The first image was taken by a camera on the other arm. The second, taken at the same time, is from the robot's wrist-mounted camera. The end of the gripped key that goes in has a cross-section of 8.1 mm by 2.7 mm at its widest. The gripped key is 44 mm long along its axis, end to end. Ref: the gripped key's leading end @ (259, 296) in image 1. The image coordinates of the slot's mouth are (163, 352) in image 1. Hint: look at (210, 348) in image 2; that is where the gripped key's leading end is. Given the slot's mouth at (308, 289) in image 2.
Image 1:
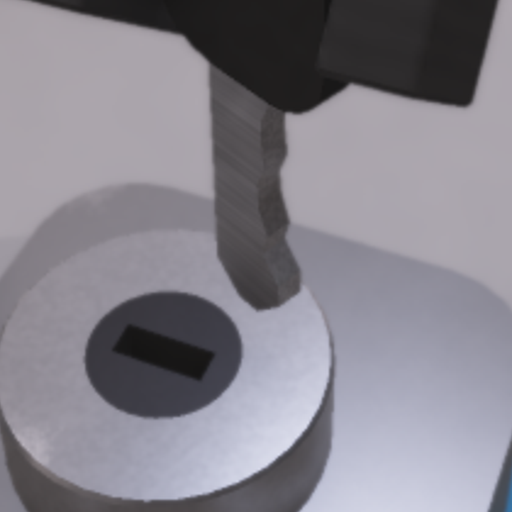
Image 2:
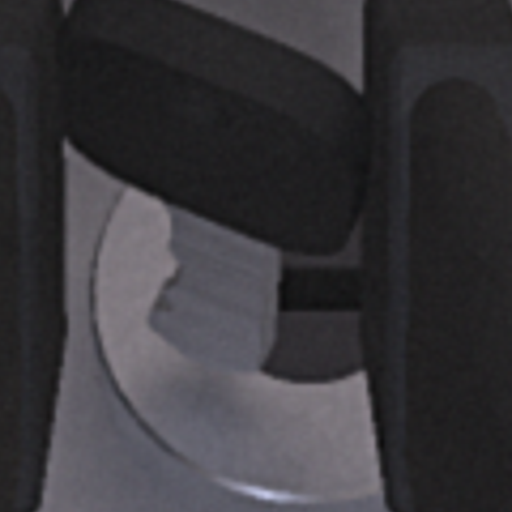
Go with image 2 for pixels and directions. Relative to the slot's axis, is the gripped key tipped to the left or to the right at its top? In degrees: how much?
0°

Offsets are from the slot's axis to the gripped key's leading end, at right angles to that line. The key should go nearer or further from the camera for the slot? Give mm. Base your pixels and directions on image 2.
Further, 6.3 mm.

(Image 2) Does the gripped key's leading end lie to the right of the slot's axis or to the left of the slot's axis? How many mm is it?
Left, 6.5 mm

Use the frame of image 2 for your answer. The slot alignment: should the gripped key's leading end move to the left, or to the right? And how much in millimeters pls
Right, 6.5 mm

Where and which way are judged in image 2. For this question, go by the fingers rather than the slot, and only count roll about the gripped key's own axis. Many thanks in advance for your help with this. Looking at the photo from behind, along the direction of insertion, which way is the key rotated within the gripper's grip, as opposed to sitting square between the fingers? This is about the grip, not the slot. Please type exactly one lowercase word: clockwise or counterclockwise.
clockwise

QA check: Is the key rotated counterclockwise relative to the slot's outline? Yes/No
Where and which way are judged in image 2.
No

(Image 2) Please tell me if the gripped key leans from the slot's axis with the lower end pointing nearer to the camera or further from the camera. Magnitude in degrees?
0°

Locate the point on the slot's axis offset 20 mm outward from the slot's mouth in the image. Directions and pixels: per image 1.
(149, 192)

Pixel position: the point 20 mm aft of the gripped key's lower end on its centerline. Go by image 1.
(255, 129)

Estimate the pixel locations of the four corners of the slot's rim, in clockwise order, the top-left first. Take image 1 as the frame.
(128, 324), (216, 353), (200, 381), (111, 351)

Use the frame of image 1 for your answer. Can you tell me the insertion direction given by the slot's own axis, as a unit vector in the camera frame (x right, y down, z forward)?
[0.01, 0.78, 0.62]

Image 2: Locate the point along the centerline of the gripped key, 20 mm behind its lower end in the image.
(211, 231)

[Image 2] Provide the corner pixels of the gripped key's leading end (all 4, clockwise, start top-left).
(202, 324), (235, 338), (218, 372), (186, 358)

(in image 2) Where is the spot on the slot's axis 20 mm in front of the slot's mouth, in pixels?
(318, 169)

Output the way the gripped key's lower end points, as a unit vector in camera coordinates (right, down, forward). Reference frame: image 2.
[0.00, 0.46, 0.89]

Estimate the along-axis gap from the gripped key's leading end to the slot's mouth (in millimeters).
4.1 mm

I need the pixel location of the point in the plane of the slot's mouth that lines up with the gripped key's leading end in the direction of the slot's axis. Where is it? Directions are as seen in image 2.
(210, 370)

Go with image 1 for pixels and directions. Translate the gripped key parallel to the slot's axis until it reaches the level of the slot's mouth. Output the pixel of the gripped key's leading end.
(259, 326)
